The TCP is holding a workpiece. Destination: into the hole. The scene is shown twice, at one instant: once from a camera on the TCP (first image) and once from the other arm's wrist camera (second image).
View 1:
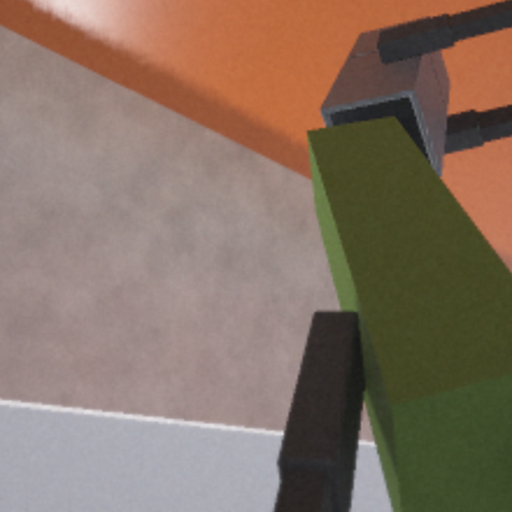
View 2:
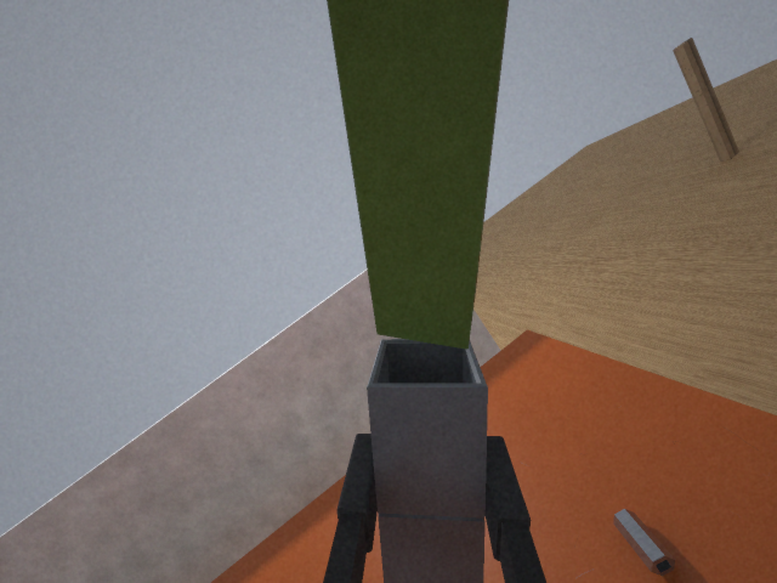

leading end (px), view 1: [355, 164]
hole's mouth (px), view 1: [380, 143]
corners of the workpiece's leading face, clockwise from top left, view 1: [306, 130], [394, 116], [400, 196], [315, 213]
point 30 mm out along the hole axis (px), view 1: [365, 196]
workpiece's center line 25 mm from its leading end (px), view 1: [372, 203]
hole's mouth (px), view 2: [425, 358]
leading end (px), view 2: [429, 311]
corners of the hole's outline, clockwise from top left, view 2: [386, 341], [463, 340], [477, 381], [376, 381]
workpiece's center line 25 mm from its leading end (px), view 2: [429, 245]
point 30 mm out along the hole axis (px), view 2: [422, 268]
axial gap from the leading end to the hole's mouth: 14 mm
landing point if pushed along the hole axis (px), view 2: [430, 350]
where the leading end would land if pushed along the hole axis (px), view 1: [363, 141]
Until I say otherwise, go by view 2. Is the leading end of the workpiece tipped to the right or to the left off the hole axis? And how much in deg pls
1° left
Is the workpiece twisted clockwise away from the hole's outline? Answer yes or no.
Yes
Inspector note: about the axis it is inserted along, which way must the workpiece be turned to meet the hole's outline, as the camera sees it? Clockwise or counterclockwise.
counterclockwise
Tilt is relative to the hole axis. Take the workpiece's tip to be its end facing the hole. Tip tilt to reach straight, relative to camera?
23° toward the camera.
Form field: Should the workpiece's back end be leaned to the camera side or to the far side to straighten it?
The back end should be leaned 23° to the far side.
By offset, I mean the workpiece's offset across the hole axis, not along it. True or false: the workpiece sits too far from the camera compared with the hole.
True
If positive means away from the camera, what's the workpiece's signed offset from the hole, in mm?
+6 mm
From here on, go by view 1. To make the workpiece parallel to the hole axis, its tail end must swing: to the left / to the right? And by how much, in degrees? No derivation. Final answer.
19° left
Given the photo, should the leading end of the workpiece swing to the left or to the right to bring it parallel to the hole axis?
right
